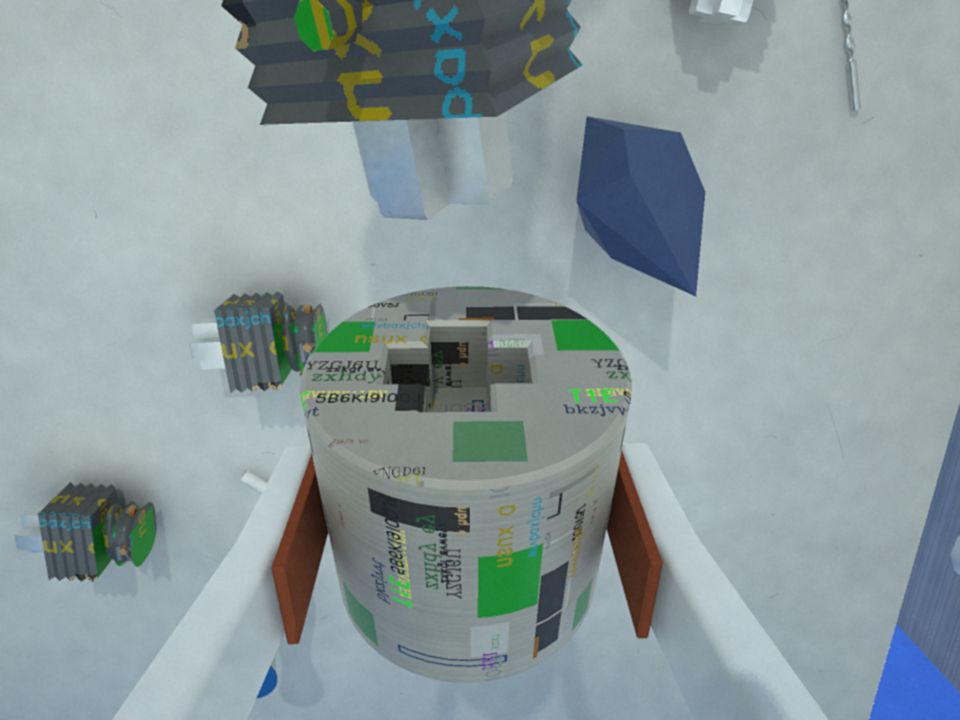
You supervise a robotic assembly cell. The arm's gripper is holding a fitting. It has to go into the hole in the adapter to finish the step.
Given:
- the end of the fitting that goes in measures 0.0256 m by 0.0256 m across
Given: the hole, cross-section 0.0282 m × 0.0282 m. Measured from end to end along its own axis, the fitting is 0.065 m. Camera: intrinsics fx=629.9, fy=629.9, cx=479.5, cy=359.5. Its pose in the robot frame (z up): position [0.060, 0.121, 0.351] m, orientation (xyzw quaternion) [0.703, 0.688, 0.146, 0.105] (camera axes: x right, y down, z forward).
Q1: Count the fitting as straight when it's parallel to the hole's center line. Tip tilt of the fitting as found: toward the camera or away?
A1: As found, the tip is tilted 3° toward the camera.
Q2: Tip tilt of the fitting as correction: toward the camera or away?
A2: As correction, the tip should be tilted 3° away from the camera.
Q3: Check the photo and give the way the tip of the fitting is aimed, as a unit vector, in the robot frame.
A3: [0.97, 0.15, -0.21]
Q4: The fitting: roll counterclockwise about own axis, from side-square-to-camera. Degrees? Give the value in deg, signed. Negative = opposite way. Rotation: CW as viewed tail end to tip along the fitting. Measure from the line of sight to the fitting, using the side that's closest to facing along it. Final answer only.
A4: -34
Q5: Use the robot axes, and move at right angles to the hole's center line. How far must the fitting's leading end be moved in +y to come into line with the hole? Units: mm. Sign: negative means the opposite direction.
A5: 2
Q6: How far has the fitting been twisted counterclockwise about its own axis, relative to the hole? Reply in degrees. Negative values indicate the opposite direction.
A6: -29
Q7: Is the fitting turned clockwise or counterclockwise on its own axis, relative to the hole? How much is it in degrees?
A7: 29° clockwise
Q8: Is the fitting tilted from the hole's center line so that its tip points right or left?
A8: right
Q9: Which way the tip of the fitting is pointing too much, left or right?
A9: It points too much to the right.
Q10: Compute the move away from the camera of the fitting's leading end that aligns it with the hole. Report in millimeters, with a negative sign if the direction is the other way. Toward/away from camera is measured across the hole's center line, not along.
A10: -14
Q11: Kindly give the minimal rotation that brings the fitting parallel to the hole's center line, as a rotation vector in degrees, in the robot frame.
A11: [-2, 3, -8]
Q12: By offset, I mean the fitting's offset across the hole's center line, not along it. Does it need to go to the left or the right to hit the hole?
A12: right
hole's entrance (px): (457, 361)
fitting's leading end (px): (441, 194)
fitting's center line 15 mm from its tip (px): (425, 110)
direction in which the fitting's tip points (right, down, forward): [0.15, 0.83, 0.54]
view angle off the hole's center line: 54°
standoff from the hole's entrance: 28 mm
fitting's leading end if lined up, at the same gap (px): (455, 225)
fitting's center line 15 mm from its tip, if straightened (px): (438, 110)
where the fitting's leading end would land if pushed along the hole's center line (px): (445, 322)
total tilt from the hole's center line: 9°
